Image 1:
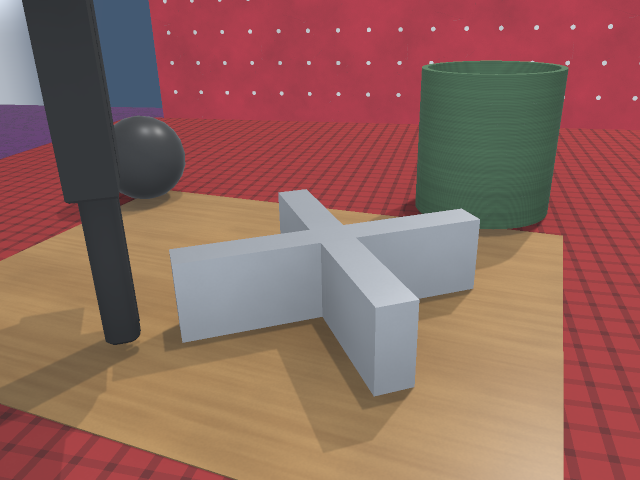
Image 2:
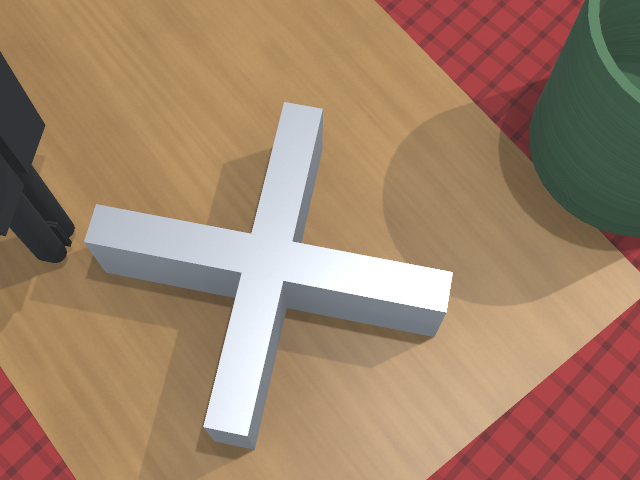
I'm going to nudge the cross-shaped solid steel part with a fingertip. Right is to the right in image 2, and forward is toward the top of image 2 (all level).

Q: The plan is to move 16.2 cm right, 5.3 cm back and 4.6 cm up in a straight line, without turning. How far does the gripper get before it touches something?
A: About 1.6 cm
